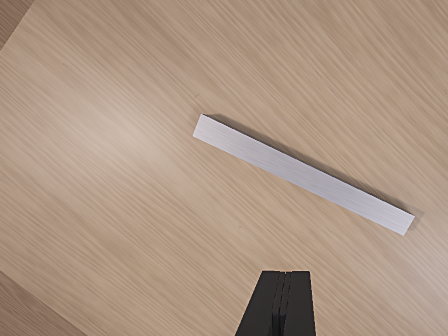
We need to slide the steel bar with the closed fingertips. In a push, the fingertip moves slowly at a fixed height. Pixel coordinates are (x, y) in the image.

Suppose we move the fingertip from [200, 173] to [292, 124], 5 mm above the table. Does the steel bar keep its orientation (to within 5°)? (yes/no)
no
